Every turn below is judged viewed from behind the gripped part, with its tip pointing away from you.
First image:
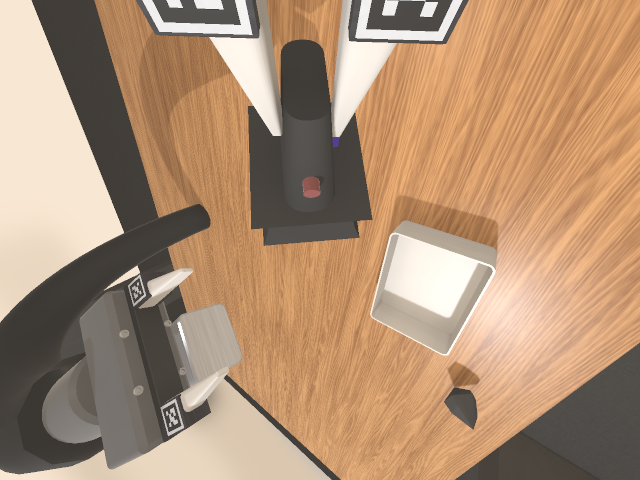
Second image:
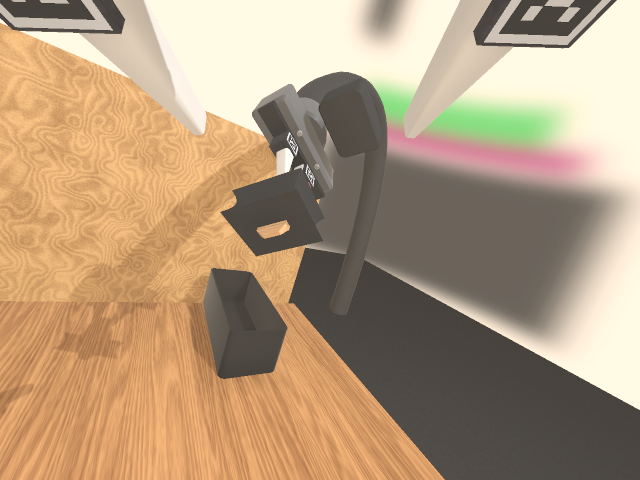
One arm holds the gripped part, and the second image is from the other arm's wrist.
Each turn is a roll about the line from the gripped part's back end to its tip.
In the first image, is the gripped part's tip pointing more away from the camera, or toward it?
away

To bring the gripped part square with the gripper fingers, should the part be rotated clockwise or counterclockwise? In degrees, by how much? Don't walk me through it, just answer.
clockwise, 5°
